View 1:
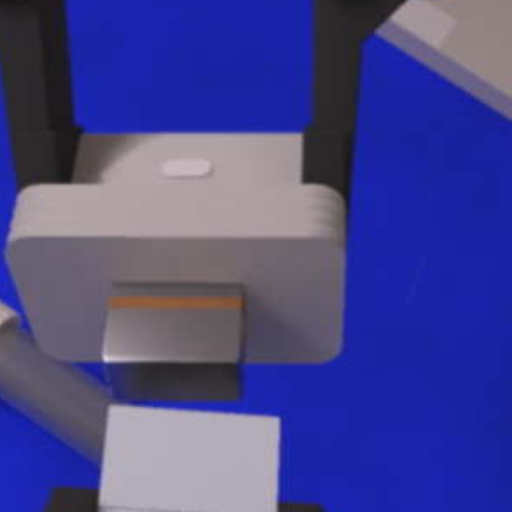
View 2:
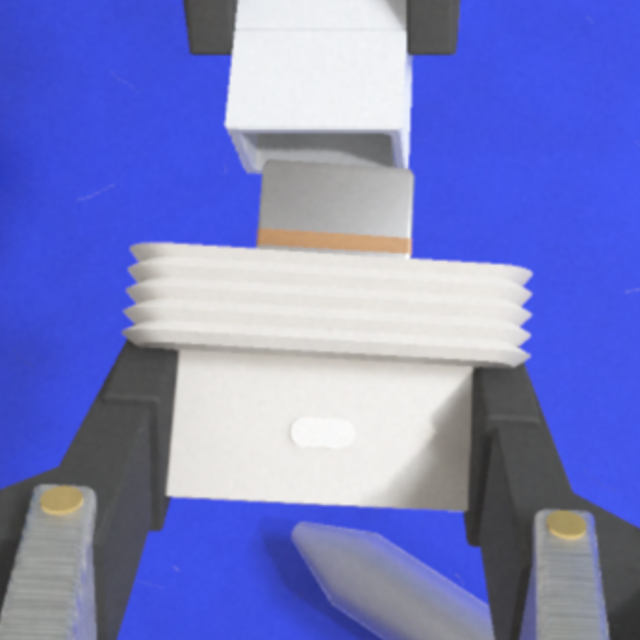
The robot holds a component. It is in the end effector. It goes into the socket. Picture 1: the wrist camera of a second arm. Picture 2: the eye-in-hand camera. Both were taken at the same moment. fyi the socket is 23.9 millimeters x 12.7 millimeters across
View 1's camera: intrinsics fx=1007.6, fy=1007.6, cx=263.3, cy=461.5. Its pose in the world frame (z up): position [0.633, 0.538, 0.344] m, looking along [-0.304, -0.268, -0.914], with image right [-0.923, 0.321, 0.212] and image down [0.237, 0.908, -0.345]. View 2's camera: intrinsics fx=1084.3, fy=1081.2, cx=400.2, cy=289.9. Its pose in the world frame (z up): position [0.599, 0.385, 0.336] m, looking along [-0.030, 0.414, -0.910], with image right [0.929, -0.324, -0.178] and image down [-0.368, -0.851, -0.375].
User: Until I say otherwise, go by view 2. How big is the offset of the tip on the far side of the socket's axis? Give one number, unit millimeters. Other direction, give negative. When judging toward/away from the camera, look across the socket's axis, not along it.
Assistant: -5.8

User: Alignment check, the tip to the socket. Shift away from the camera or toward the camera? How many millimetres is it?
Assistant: away, 5.8 mm

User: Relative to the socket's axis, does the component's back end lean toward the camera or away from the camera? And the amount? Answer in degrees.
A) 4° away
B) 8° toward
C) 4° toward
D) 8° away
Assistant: D

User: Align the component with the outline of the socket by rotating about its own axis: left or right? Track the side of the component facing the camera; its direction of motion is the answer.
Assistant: left
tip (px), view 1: (173, 382)
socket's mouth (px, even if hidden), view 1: (193, 431)
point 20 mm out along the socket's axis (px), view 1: (200, 331)
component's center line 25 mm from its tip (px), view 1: (185, 271)
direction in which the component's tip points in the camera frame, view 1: [-0.04, 0.85, -0.52]
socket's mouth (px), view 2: (320, 152)
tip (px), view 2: (338, 175)
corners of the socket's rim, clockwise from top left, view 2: (240, 134), (389, 135), (394, 170), (255, 169)
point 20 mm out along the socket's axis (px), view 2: (312, 265)
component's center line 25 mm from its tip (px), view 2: (329, 330)
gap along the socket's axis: 6.6 mm
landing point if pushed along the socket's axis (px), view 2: (341, 138)
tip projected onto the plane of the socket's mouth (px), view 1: (170, 416)
